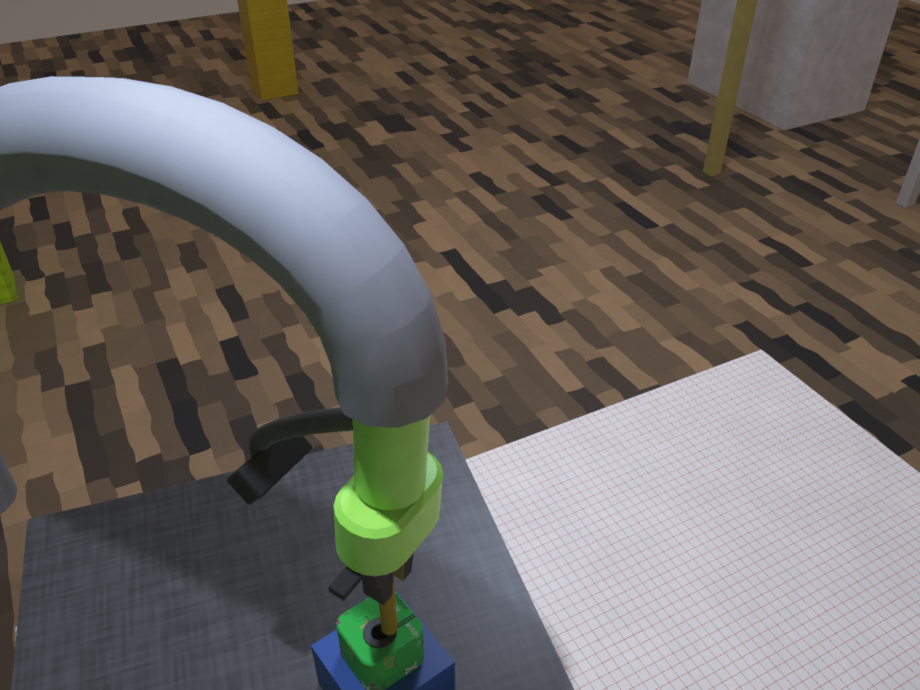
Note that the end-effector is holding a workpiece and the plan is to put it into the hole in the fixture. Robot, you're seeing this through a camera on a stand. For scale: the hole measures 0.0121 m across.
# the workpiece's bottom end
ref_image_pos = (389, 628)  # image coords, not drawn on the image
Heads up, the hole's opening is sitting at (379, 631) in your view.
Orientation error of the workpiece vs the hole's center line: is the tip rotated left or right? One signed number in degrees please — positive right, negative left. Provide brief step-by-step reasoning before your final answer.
Tip at (389, 628)
20 mm back along its center line: (388, 611)
If it were straight, that would be at (388, 611)
The difference has a component of 0.0 px left
At about 1.45 px/mm, that's 0.0 / 1.45 = 0.0 mm
Its top leans asin(0.0 / 20) = 0° that way
So: 0

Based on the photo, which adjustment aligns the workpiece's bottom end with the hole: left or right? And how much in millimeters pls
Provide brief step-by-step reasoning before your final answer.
Tip at (389, 628), hole at (379, 631)
Gap along the axis ≈ 2.0 mm
Pushed straight in, it lands at (389, 629)
Its miss has a component of 10.1 px right
Scale that way ≈ 1.42 px/mm
Offset = 10.1 / 1.42 = 7.1 mm
So: left, 7.1 mm

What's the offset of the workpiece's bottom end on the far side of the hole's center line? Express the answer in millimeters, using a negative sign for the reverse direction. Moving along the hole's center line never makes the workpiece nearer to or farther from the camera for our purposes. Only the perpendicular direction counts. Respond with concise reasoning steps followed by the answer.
Tip at (389, 628), hole at (379, 631)
Gap along the axis ≈ 2.0 mm
Pushed straight in, it lands at (389, 629)
Its miss has a component of 0.7 px away from the camera
Scale that way ≈ 1.24 px/mm
Offset = 0.7 / 1.24 = 0.6 mm
So: +0.6

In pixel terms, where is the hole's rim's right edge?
(388, 630)

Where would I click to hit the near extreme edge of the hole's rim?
(380, 639)

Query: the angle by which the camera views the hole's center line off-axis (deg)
33 degrees

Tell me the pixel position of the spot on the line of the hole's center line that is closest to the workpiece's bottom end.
(379, 630)
